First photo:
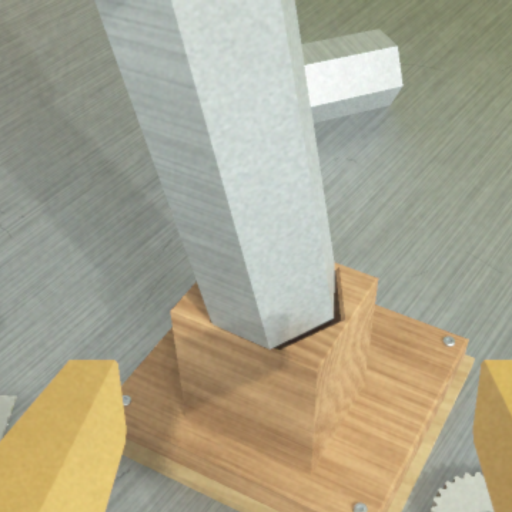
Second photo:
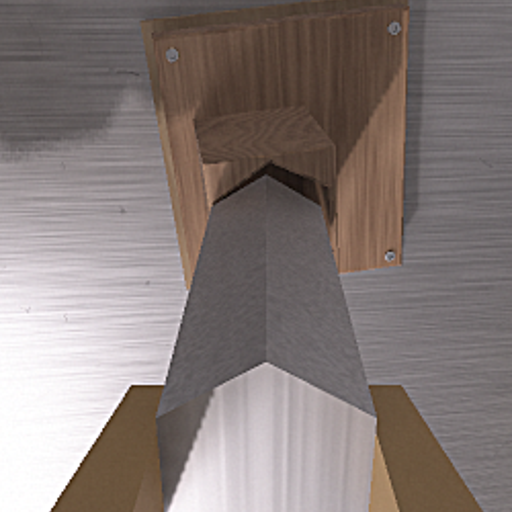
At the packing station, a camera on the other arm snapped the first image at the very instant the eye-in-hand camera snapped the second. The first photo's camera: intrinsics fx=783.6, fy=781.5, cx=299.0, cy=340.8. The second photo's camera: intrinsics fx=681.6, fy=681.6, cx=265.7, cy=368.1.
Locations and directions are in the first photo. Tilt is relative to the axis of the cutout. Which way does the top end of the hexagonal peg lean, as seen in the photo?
Left
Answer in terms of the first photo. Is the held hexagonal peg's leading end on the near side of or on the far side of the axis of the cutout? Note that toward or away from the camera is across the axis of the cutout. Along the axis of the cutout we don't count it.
near side
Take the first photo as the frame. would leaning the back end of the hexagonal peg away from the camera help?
yes
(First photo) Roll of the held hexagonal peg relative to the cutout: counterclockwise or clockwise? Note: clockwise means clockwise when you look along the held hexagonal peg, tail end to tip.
clockwise
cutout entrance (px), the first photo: (276, 293)
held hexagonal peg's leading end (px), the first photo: (274, 294)
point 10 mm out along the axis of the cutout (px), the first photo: (276, 266)
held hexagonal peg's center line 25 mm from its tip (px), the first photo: (257, 225)
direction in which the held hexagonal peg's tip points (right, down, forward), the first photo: [0.14, 0.60, 0.79]
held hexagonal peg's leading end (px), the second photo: (266, 237)
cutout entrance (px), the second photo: (275, 227)
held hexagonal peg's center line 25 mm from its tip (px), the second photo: (266, 266)
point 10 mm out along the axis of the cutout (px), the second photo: (281, 240)
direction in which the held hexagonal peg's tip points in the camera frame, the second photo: [0.00, -0.48, 0.88]
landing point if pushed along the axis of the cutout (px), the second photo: (264, 232)
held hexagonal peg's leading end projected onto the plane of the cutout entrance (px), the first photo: (274, 302)
